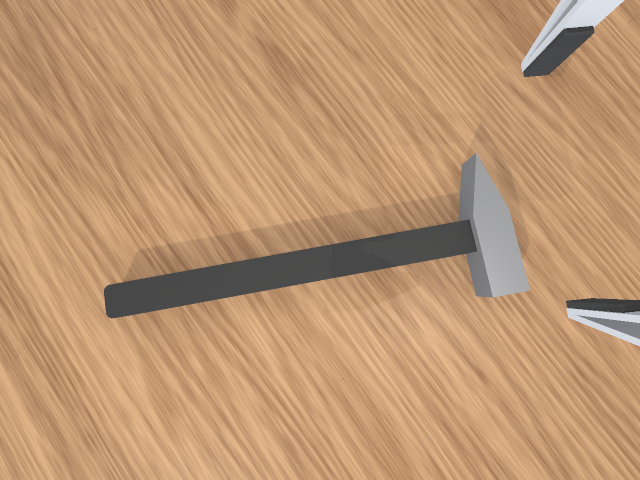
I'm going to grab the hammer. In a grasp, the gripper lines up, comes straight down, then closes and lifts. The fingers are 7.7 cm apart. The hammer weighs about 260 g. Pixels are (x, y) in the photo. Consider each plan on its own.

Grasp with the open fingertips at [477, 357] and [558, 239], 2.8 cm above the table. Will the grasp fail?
Yes.

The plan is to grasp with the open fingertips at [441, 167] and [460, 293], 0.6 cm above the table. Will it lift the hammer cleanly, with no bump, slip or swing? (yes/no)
yes

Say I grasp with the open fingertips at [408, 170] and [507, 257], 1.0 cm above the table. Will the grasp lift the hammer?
No.

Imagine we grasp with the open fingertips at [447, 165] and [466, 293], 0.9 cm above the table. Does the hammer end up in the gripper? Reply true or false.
true

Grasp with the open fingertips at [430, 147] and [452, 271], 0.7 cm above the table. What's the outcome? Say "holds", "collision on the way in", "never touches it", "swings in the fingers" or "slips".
holds

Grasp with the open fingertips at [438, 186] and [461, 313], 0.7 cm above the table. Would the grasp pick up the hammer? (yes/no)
yes

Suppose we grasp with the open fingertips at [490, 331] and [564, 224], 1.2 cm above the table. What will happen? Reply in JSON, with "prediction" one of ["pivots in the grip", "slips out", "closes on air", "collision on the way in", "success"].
{"prediction": "slips out"}

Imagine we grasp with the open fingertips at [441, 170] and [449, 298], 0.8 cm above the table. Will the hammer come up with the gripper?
Yes.

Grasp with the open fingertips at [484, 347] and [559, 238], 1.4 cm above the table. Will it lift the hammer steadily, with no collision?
No.

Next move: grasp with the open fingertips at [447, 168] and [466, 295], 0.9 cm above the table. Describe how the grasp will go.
It's held firmly, and lifts cleanly.
